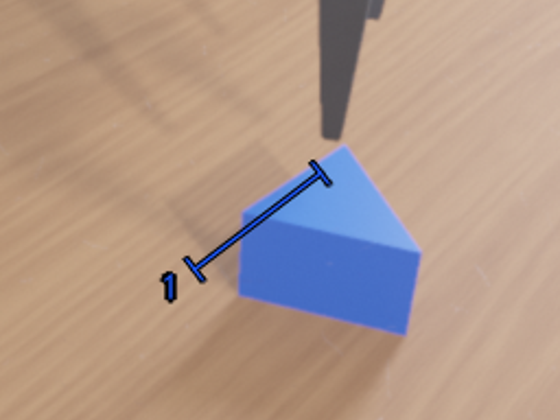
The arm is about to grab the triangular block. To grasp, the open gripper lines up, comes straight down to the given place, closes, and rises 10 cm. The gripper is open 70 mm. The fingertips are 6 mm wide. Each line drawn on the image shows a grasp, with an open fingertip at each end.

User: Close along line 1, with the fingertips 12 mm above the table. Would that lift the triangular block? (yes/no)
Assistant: no
